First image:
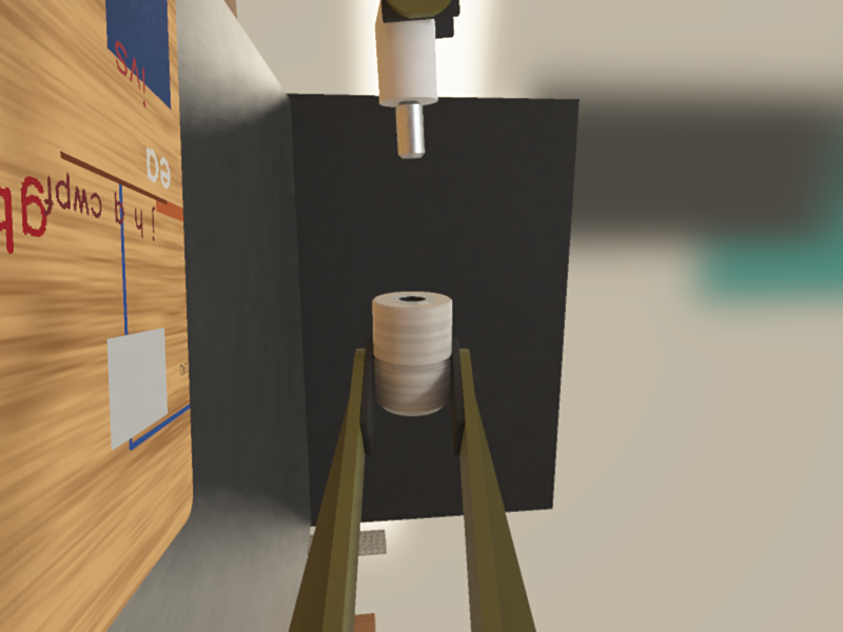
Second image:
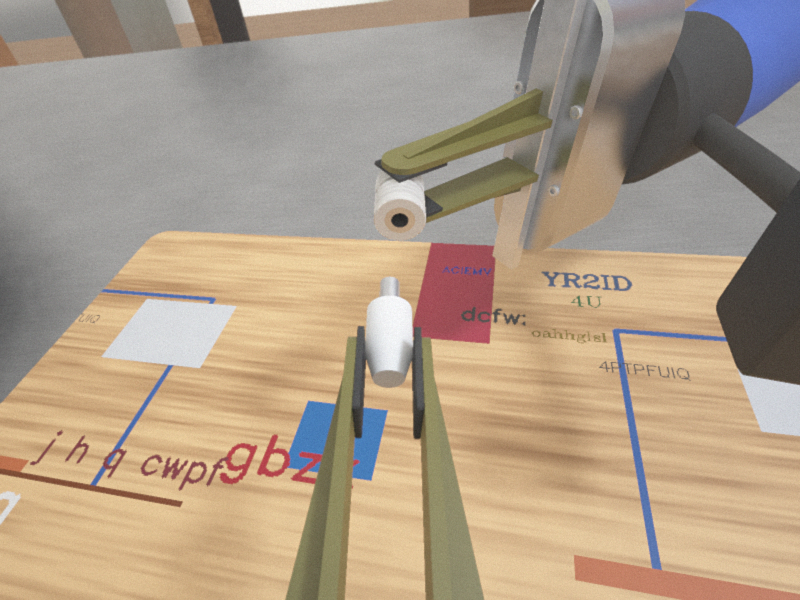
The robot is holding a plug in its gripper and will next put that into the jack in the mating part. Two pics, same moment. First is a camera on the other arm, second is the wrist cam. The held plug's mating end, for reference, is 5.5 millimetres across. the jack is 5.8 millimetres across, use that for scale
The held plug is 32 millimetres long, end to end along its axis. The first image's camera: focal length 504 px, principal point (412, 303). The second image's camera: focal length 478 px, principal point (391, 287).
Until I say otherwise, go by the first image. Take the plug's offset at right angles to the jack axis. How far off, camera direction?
3.0 mm too far from the camera.
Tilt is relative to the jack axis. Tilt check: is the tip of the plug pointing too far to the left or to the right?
right
